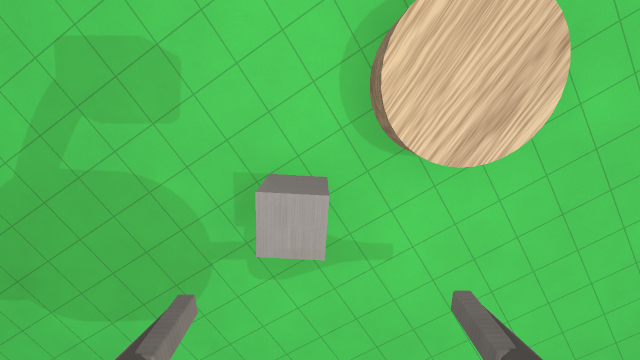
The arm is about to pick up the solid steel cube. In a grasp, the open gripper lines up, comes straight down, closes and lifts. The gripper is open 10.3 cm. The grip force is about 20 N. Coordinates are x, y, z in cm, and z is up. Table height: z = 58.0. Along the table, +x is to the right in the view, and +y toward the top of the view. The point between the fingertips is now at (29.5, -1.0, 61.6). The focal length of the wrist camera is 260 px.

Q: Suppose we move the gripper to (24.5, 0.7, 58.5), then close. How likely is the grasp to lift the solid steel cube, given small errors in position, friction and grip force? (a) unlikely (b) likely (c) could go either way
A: a

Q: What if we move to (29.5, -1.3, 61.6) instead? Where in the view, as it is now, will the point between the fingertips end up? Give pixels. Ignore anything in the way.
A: (323, 308)

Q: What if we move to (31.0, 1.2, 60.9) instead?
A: (359, 246)
